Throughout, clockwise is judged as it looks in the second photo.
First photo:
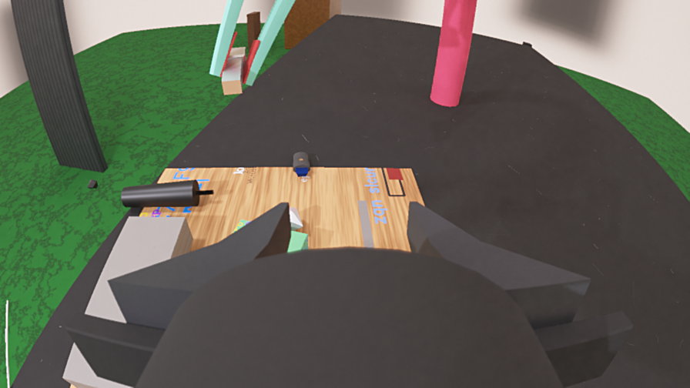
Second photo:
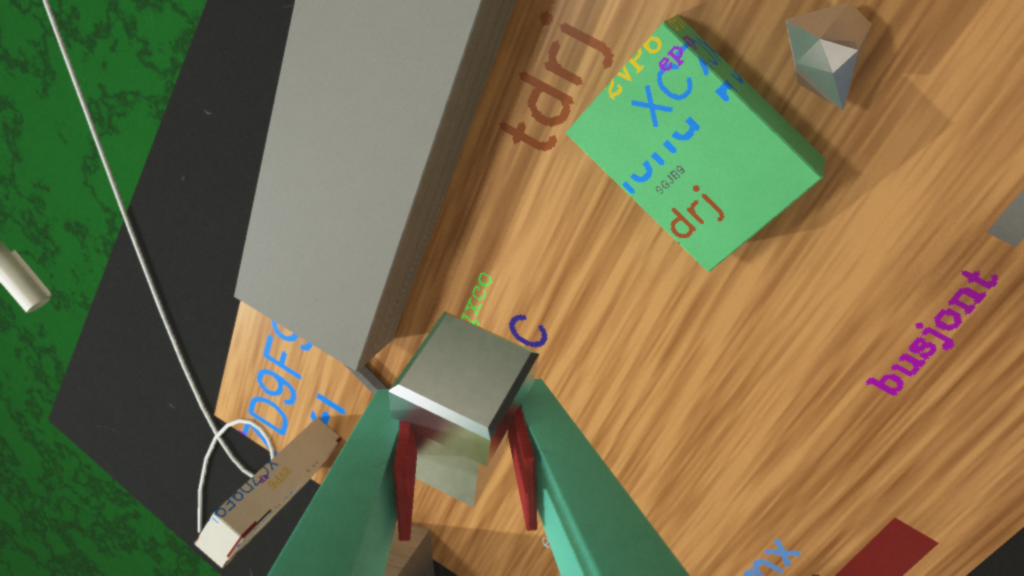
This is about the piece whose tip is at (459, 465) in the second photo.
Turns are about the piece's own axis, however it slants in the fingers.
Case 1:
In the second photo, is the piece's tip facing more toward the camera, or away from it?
away
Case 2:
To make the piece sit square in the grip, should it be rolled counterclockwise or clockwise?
counterclockwise
